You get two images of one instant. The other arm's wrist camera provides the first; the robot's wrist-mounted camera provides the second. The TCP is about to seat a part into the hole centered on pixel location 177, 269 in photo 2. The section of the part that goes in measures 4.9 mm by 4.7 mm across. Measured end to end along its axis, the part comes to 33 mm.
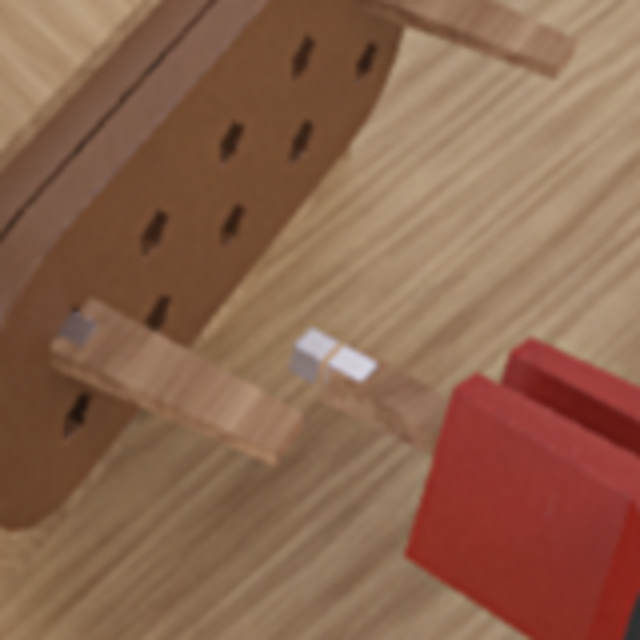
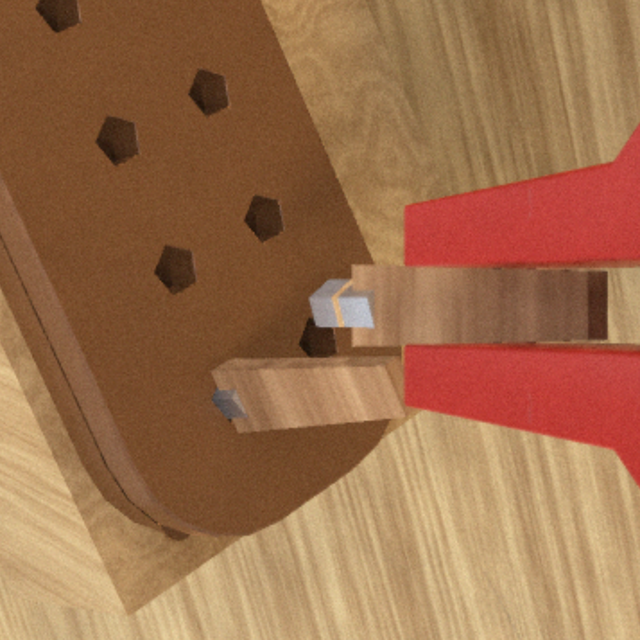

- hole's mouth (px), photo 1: (154, 233)
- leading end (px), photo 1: (301, 351)
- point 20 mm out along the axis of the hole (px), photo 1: (309, 305)
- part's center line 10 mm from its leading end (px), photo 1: (380, 394)
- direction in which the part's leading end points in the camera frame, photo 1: [-0.82, -0.35, 0.45]
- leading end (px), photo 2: (327, 305)
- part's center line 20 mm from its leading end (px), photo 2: (479, 305)
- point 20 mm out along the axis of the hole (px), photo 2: (290, 247)
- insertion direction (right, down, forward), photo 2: [-0.43, 0.09, 0.90]
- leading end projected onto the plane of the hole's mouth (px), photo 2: (193, 323)
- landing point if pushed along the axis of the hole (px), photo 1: (121, 265)

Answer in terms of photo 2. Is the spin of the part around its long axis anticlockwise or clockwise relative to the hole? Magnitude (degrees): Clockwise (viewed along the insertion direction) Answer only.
25.6° clockwise

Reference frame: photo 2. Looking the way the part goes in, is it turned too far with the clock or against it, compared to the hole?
With it

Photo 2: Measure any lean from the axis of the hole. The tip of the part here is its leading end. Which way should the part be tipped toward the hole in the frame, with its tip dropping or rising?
dropping

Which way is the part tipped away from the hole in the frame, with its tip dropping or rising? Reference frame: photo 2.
rising

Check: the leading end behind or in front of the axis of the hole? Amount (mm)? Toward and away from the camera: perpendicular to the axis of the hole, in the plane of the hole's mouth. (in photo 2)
1 mm behind
